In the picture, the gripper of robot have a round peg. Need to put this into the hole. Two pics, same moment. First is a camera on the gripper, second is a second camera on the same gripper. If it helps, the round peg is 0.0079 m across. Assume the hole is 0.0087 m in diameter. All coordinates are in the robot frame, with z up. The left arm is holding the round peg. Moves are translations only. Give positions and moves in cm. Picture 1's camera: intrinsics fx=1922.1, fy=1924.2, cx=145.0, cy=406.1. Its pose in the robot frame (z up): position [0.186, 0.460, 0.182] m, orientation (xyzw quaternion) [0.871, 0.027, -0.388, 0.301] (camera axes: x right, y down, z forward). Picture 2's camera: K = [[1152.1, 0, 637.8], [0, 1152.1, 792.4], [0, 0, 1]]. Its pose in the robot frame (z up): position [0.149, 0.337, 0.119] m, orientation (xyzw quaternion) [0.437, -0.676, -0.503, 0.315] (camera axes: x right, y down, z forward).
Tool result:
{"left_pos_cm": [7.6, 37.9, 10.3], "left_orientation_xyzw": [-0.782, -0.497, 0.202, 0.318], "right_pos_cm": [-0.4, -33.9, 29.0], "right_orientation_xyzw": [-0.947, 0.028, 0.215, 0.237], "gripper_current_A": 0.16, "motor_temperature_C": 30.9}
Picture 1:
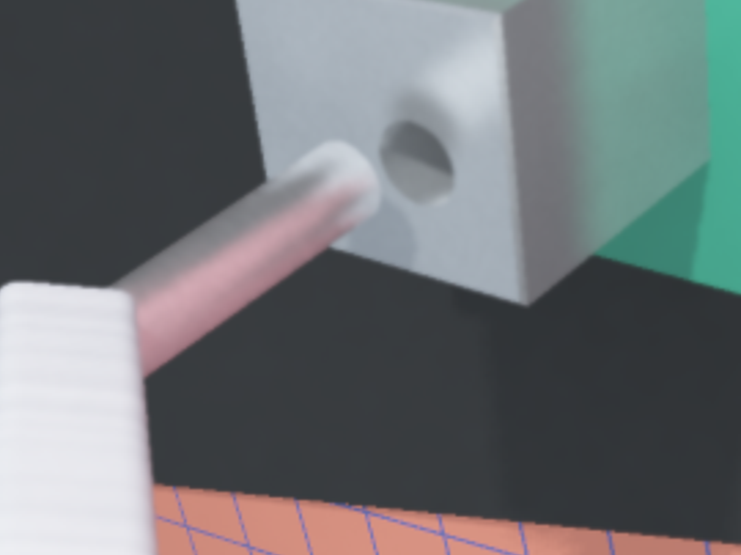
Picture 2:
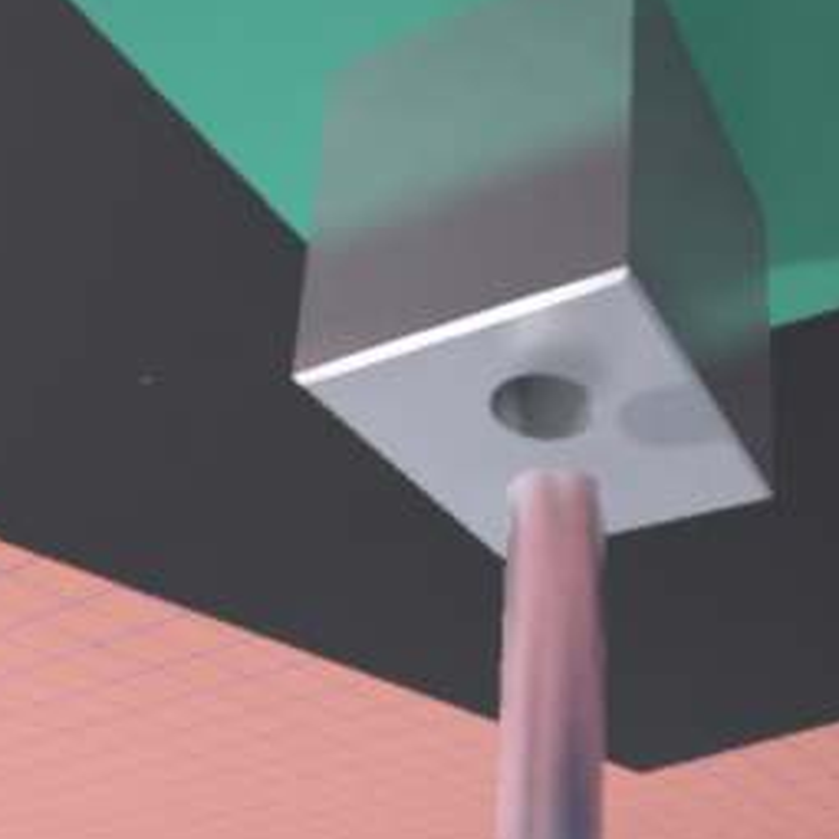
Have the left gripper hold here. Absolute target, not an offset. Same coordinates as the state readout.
[7.6, 37.9, 10.3]
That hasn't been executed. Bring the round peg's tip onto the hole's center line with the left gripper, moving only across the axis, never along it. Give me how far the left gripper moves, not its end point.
[0.3, 0.0, 0.0]
